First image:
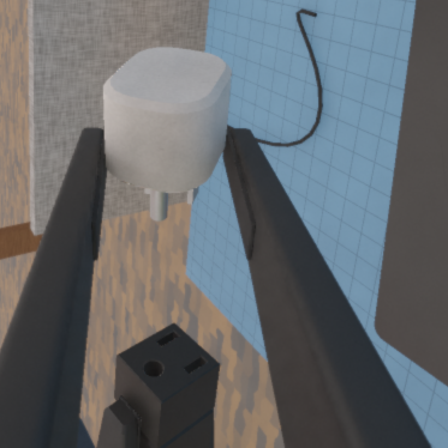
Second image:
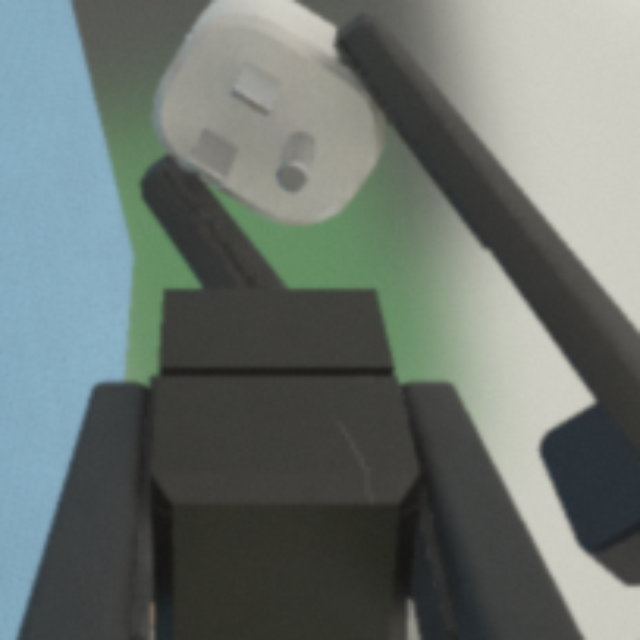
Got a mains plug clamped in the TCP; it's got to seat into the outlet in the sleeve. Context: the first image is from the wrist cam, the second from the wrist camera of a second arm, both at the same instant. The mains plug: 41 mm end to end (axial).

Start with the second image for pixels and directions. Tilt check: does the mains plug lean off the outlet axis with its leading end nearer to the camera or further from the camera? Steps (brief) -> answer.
Leading end at [258, 156]
30 mm back along its center line: [274, 102]
If it were straight, that would be at [252, 89]
The difference has a component of 13.8 px further from the camera
At about 5.82 px/mm, that's 13.8 / 5.82 = 2.4 mm
Its tail end leans asin(2.4 / 30) = 5° that way, so its leading end points nearer to the camera
=> Nearer

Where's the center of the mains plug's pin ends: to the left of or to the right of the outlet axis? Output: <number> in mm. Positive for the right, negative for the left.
0.9

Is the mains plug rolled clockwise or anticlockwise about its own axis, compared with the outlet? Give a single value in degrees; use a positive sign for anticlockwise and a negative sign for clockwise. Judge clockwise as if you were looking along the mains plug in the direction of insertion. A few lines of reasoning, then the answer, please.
Across its leading end, its midline runs from [209, 126] to [306, 186]
Matched to the outlet, that would run from [201, 154] to [315, 159]
So it's rolled about 30° anticlockwise
=> 30

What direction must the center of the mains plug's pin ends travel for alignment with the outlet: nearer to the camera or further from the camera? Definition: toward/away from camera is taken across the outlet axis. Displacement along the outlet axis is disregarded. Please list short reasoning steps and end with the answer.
The second image: leading end at [258, 156], outlet at [268, 370]
The first image: leading end at [165, 204], outlet at [168, 358]
Let g be the gap along the axis, d the offset away from the second image's camera, and s the offset to the right in the second image
s ≈ 0.9 mm
In the second image it looks 30.7 mm out along the axis: 0.5 g - 0.87 d = 30.7
In the first image it looks 38.6 mm out along the axis: 0.71 g - 0.54 d - 0.46 s = 38.6
Solving: g = 49.9 mm, d = -6.6 mm
=> Further

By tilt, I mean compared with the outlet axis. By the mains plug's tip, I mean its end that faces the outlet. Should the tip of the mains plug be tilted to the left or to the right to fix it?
The tip should be tilted to the right.
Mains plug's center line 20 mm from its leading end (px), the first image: [167, 143]
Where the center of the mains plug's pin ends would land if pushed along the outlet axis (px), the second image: [272, 321]
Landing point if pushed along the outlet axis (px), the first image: [154, 345]
